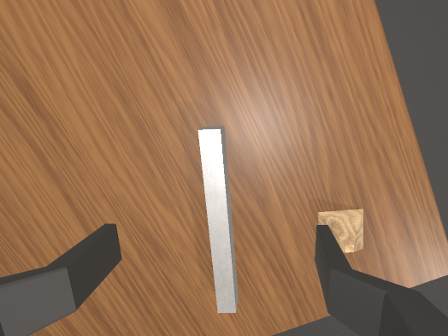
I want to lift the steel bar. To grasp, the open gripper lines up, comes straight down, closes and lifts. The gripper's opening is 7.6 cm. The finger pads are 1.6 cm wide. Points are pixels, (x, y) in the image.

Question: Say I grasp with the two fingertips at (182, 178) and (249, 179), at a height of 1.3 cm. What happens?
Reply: It swings in the fingers, since they grip too far from its center of mass.
